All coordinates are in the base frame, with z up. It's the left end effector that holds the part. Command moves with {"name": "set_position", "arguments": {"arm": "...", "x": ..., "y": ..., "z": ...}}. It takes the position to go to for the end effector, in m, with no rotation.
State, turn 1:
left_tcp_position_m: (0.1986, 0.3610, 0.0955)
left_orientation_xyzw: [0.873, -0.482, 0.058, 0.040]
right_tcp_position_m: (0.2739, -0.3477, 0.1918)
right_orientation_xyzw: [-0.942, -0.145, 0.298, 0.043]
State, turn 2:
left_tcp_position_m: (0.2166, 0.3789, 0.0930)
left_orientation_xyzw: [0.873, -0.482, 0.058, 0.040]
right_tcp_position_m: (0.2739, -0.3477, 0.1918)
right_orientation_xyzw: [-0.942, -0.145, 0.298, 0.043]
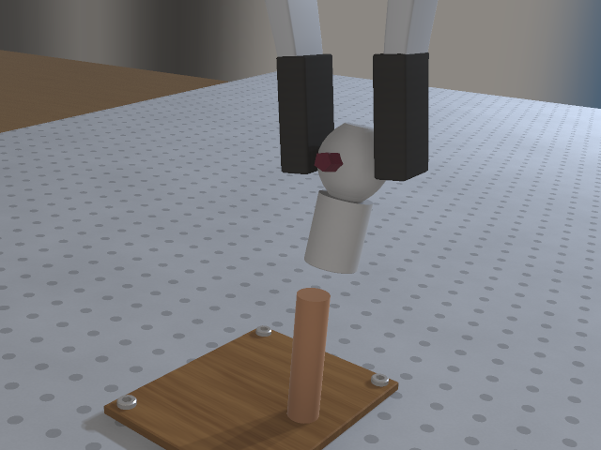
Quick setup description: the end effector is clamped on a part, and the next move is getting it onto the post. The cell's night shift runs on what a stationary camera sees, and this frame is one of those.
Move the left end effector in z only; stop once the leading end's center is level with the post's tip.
{"name": "set_position", "arguments": {"arm": "left", "x": 0.2166, "y": 0.3789, "z": 0.0810}}

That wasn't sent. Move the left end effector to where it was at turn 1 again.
{"name": "set_position", "arguments": {"arm": "left", "x": 0.1986, "y": 0.3610, "z": 0.0955}}
